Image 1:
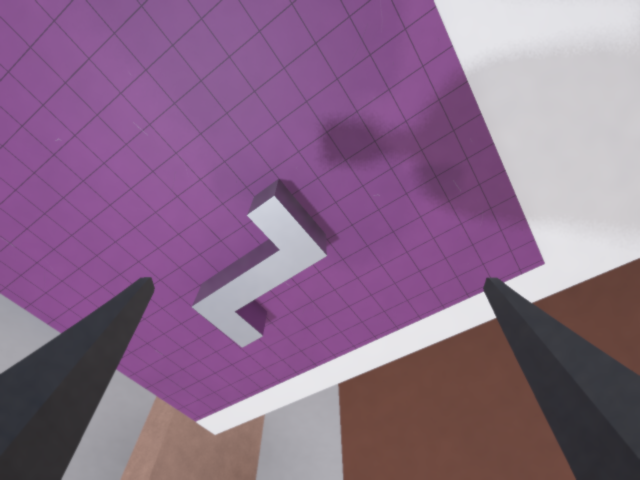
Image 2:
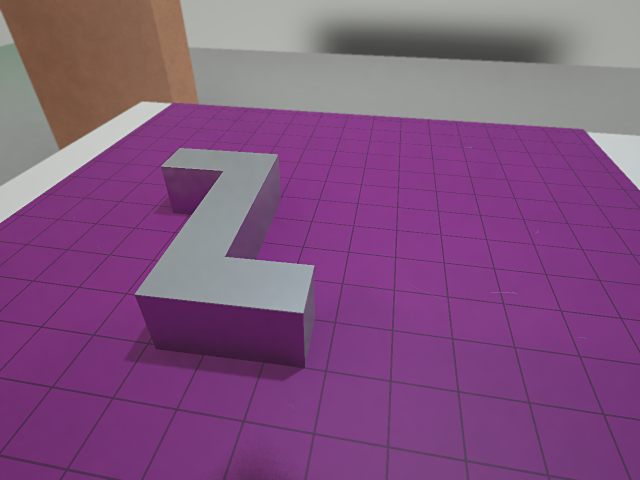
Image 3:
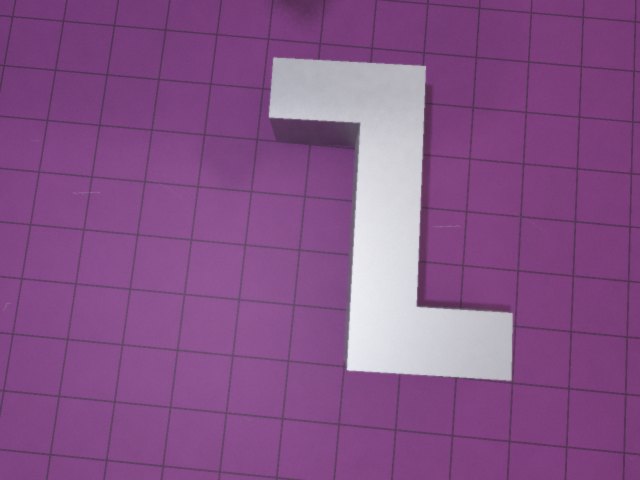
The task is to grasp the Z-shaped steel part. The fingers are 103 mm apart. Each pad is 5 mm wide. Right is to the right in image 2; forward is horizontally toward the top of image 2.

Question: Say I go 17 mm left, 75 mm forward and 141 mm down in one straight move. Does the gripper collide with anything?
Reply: No.
